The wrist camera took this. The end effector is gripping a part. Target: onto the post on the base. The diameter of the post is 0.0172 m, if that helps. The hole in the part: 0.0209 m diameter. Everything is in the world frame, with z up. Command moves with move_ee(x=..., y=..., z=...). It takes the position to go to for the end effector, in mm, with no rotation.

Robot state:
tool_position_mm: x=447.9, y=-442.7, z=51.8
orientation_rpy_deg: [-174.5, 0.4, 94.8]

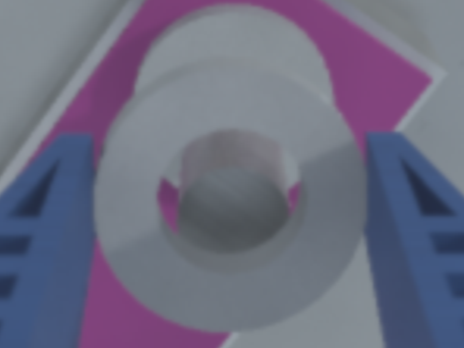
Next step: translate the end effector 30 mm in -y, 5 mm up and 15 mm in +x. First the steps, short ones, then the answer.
Now at x=447.9, y=-442.7, z=51.8
Move by x=15.0, y=-30.0, z=5.0
x: 447.9 + 15.0 = 462.9
y: -442.7 - 30.0 = -472.7
z: 51.8 + 5.0 = 56.8
=> move_ee(x=462.9, y=-472.7, z=56.8)
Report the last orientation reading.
[-174.5, 0.4, 94.8]
